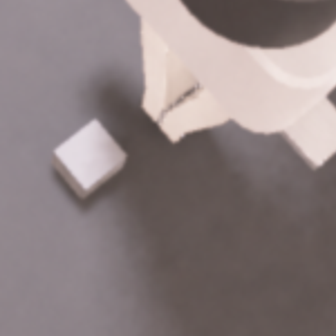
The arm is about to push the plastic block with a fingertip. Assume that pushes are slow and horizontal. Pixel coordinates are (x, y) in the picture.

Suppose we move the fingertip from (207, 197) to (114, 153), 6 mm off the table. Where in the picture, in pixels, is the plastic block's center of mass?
(88, 159)

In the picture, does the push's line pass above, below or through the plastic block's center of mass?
Above it

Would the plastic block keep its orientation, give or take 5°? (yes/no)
no
